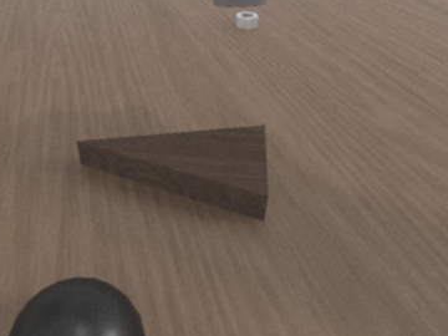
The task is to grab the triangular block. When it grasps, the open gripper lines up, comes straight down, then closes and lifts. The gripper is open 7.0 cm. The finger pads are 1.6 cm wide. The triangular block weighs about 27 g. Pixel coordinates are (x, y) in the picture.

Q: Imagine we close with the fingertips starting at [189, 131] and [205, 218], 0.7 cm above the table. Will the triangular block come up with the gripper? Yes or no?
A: Yes
